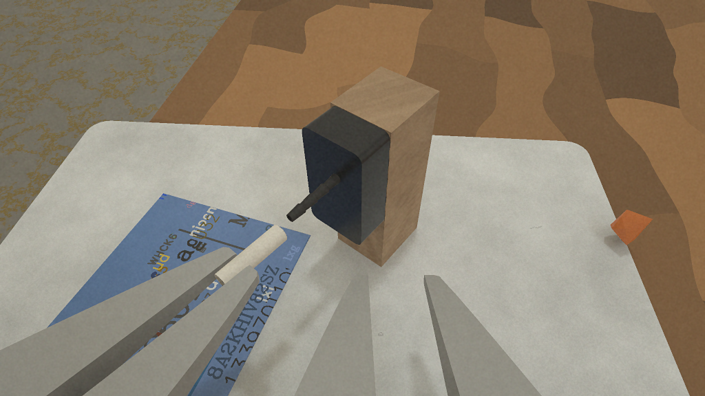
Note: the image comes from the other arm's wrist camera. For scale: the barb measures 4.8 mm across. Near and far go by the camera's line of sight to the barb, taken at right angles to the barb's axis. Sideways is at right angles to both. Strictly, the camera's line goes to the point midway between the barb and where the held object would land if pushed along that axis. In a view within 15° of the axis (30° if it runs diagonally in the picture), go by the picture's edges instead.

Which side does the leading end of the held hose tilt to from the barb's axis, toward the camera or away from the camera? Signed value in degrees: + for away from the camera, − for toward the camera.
-2
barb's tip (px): (289, 218)
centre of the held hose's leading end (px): (280, 231)
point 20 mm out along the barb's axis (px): (252, 250)
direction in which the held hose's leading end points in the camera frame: [0.65, -0.59, 0.48]
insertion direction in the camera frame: [0.63, -0.58, 0.51]
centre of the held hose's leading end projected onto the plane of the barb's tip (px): (292, 221)
